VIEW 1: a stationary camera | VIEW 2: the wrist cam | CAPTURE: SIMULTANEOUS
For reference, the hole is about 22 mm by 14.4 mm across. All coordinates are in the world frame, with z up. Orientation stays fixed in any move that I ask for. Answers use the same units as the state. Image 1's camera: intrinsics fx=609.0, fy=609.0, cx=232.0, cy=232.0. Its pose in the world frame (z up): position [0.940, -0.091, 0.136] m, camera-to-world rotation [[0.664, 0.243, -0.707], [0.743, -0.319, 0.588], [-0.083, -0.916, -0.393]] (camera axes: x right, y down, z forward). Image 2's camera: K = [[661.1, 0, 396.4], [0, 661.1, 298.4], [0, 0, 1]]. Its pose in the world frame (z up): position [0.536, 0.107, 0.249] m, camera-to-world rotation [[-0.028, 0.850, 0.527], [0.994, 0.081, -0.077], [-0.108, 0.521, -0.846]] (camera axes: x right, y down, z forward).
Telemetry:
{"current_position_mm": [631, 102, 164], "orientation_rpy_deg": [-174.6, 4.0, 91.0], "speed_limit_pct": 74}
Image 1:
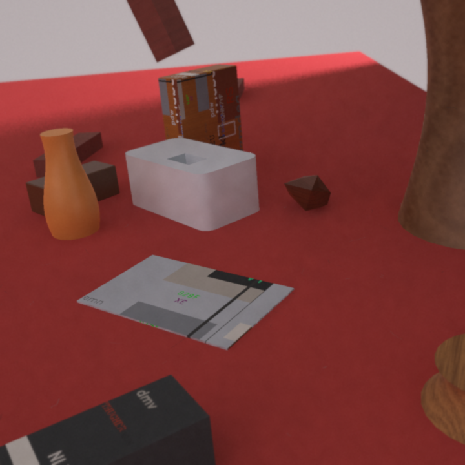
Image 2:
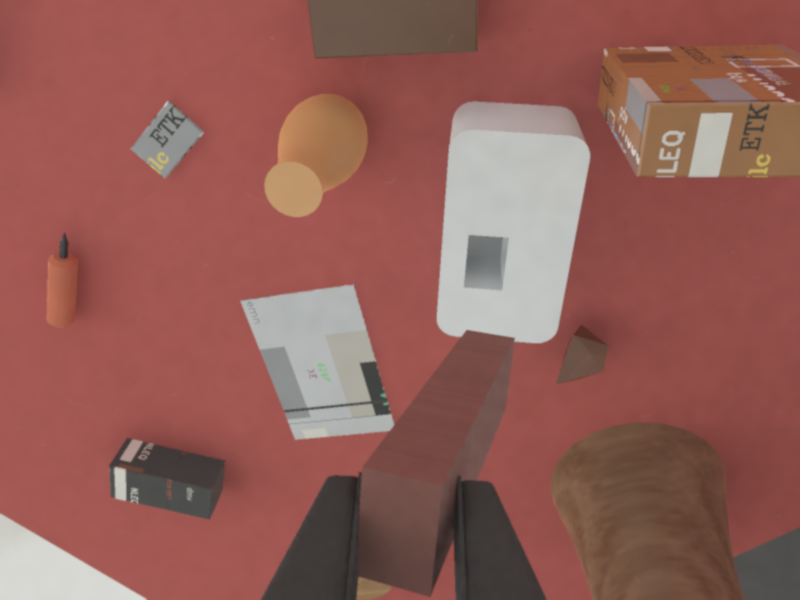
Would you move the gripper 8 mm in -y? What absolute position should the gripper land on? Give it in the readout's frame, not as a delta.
[631, 94, 164]
